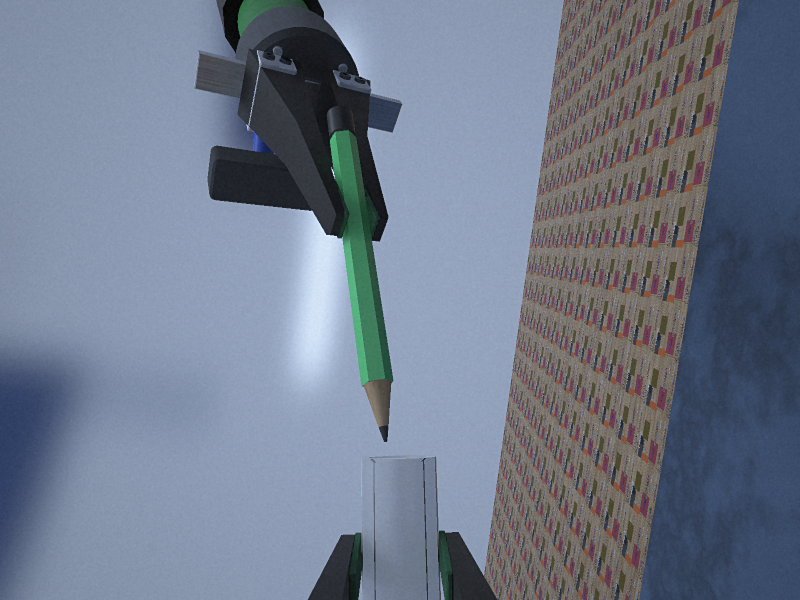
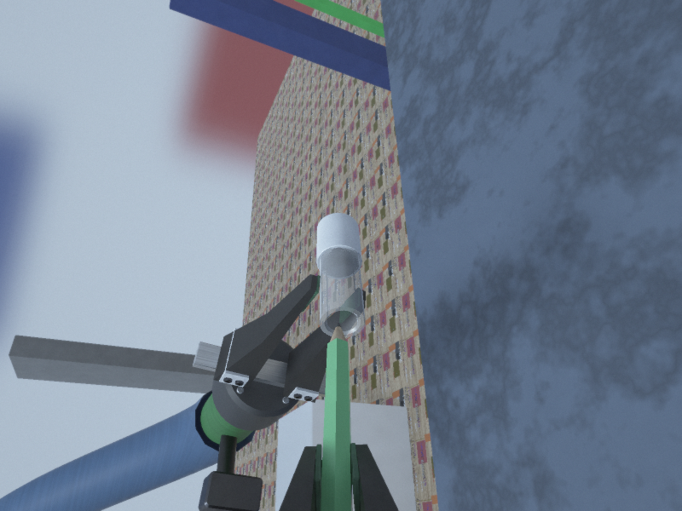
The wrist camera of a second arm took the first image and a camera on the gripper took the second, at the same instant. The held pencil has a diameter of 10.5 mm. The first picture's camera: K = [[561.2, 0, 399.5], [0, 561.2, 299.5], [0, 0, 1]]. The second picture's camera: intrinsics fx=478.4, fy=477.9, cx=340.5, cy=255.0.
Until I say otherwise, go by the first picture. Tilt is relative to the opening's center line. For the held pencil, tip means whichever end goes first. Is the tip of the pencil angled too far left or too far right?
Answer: Too far right
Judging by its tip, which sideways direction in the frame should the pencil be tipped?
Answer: Left
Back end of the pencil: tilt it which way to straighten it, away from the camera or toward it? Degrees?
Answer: Toward the camera, 12°
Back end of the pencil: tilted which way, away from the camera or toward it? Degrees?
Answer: Away from the camera, 12°
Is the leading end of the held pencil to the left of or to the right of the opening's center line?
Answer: Left
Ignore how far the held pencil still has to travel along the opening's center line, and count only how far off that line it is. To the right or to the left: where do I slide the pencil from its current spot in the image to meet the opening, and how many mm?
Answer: To the right, 4 mm
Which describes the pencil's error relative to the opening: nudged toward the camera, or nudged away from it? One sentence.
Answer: It's nudged away from the camera.
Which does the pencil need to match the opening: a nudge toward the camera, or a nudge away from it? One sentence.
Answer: It needs a nudge toward the camera.
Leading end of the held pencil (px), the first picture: (385, 441)
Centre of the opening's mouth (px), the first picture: (398, 457)
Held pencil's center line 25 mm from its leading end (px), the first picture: (374, 365)
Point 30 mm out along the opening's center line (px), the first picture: (396, 357)
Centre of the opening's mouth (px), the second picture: (342, 323)
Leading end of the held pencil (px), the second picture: (338, 323)
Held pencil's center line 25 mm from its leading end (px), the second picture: (338, 356)
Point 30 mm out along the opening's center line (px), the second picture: (345, 373)
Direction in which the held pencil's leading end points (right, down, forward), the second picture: [0.00, -0.44, 0.90]
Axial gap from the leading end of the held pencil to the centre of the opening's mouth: 4 mm
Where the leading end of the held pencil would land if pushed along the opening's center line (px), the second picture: (338, 316)
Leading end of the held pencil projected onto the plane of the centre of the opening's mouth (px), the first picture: (385, 456)
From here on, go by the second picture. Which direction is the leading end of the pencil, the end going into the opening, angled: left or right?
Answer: right
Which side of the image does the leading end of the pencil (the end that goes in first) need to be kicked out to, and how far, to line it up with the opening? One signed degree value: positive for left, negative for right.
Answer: 2°
